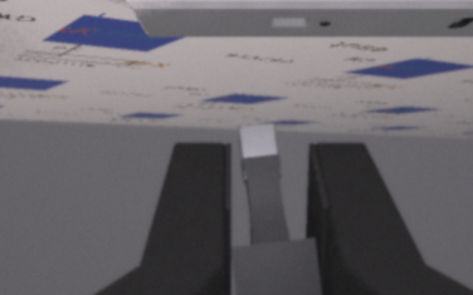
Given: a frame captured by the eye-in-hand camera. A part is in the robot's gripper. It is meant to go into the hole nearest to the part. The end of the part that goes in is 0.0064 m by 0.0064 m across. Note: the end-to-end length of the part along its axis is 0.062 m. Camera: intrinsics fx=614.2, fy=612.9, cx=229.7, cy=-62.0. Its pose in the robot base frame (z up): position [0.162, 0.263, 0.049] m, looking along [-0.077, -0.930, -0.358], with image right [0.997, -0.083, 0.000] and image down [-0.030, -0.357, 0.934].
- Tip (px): x=255, y=128
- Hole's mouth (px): x=290, y=22
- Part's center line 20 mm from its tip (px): x=271, y=256
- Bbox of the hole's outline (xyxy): [271, 18, 310, 26]
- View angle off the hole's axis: 77 degrees
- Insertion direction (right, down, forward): [0.00, -0.93, 0.36]
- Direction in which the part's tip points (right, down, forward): [-0.10, -0.88, 0.46]
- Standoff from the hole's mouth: 18.8 mm
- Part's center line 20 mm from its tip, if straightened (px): x=257, y=255
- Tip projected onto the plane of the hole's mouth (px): x=254, y=22
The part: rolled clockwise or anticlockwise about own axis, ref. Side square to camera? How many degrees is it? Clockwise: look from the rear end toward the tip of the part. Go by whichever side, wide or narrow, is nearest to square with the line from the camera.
Clockwise, 3 degrees
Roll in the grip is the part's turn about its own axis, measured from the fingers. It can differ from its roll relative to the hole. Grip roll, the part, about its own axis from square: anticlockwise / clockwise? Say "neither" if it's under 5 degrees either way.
neither
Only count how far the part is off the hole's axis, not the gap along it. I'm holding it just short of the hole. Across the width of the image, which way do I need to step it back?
To the right.
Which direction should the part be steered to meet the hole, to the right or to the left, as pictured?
It should be steered to the right.
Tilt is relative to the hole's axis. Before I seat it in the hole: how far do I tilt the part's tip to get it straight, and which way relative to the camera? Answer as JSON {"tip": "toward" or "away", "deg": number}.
{"tip": "toward", "deg": 6}
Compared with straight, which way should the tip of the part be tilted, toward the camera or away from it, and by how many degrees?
Toward the camera, 6°
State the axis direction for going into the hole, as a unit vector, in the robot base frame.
[0.00, 0.00, -1.00]
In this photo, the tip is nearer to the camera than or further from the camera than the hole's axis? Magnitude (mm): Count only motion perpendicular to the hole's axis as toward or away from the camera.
Nearer, 0.9 mm
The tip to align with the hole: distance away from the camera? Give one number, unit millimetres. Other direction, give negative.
0.9
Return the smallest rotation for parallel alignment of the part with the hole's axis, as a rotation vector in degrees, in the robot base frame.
[6, -6, 0]
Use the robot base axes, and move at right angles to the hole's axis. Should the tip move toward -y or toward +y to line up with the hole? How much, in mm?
-y, 1.0 mm
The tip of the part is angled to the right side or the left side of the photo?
It is angled to the left side.
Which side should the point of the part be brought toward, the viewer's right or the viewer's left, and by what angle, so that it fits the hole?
The viewer's right, 6°
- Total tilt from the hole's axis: 9 degrees
